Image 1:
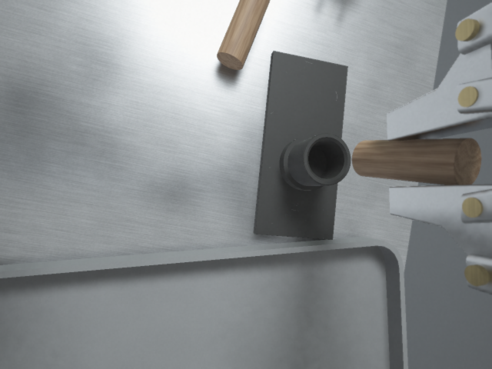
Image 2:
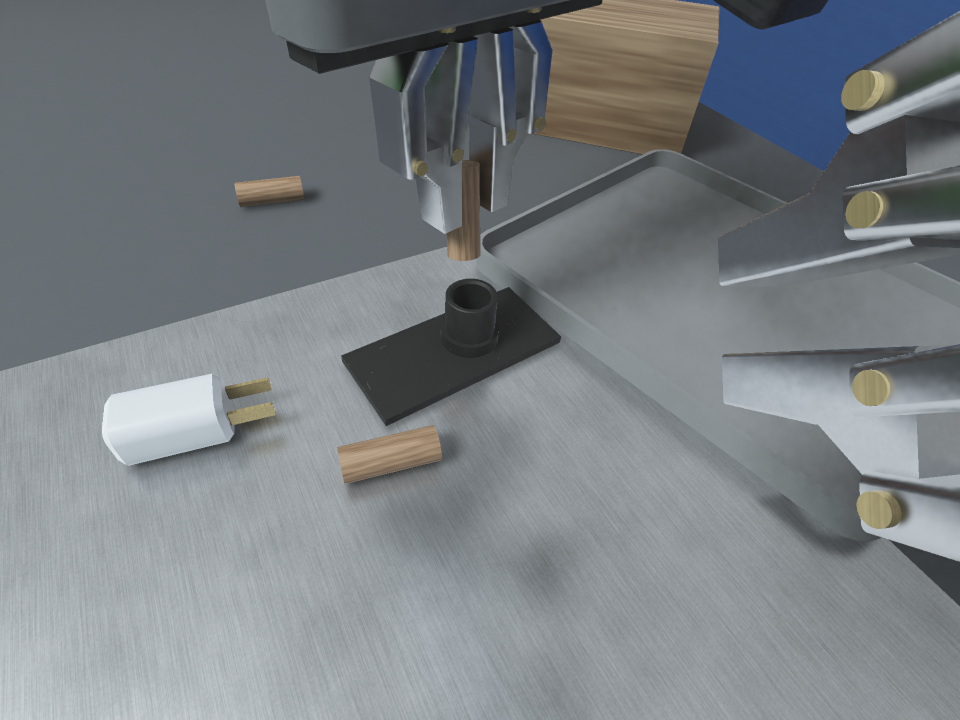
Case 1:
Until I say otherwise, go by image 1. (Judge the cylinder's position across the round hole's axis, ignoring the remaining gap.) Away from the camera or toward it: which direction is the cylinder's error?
Away from the camera.

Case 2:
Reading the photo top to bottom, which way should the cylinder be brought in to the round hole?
Toward the top

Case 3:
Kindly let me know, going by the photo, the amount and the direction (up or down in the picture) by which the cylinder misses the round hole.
Down, 3 mm

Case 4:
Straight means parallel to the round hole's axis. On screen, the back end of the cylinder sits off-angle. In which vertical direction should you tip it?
Up

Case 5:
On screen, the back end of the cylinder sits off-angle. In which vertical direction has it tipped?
Down

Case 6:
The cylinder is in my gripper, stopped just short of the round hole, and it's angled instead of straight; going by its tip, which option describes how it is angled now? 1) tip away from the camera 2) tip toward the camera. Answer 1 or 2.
2

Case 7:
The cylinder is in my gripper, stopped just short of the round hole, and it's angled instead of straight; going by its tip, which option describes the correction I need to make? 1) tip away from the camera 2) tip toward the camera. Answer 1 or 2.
1

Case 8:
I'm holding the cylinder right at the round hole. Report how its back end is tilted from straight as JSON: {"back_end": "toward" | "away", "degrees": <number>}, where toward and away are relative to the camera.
{"back_end": "away", "degrees": 14}
